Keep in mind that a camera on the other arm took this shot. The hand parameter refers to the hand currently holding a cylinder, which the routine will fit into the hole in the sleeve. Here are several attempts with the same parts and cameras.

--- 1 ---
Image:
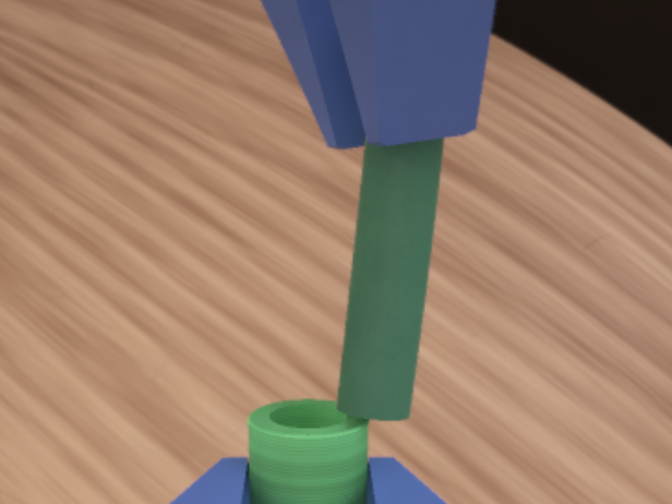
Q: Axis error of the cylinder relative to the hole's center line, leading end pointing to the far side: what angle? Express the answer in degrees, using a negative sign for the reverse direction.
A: -5
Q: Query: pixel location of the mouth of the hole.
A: [308, 415]

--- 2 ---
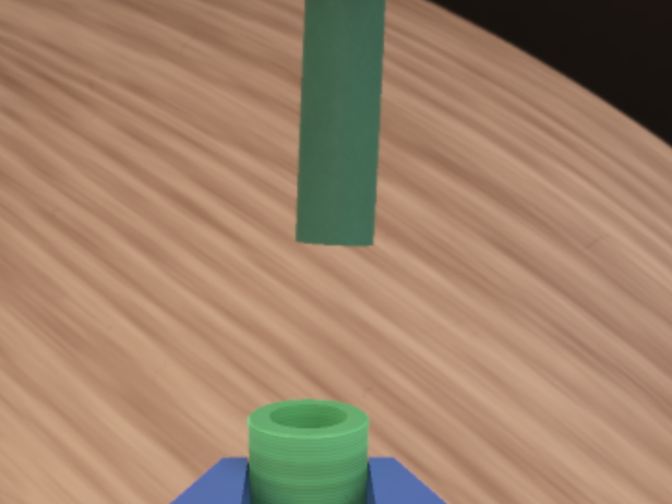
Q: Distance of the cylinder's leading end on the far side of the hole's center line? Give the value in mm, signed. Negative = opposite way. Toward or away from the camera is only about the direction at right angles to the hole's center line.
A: +1.4
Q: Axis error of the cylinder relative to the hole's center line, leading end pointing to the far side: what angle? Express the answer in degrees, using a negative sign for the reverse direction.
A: +1
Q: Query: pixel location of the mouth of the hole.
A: [308, 415]

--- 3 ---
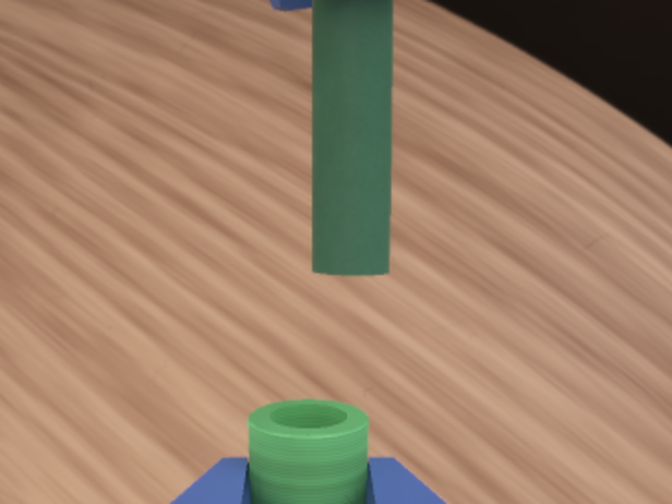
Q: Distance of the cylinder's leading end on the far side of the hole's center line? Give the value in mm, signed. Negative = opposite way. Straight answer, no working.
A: +1.5
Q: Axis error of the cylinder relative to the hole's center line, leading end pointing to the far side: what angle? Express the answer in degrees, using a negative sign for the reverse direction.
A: 0
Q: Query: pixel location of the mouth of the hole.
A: [308, 415]

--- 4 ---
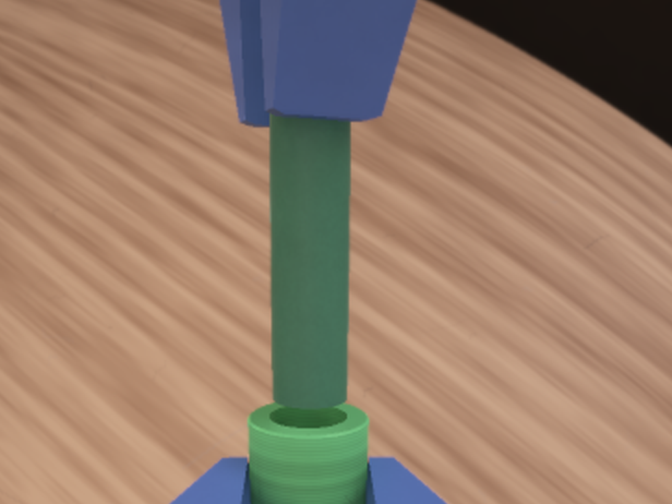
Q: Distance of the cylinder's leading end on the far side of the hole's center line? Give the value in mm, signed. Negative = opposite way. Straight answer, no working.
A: 0.0
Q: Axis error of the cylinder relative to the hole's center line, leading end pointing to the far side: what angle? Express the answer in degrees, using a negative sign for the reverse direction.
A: 0
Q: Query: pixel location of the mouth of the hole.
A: [308, 415]

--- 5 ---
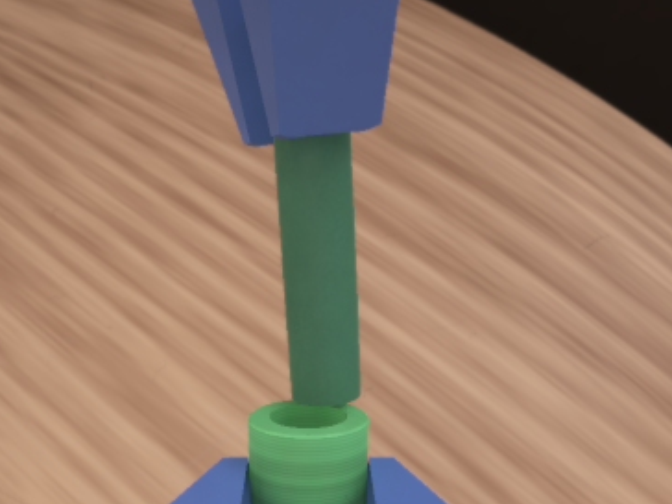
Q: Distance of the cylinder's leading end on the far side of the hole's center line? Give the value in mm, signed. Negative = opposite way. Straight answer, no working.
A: +8.7
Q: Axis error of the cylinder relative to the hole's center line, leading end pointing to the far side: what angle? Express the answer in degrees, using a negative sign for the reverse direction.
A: +4
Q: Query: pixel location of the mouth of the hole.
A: [308, 415]

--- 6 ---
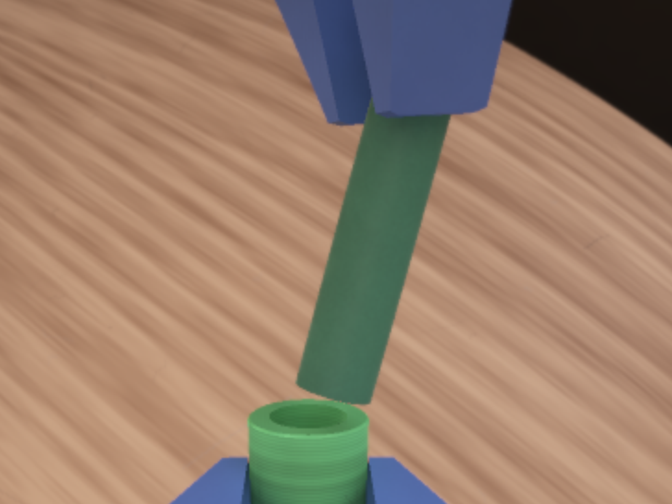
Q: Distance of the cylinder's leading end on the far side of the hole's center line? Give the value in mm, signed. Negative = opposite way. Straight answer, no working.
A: -4.3
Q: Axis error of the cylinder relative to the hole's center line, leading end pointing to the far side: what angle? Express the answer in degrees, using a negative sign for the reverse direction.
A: -5
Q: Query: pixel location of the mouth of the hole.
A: [308, 415]
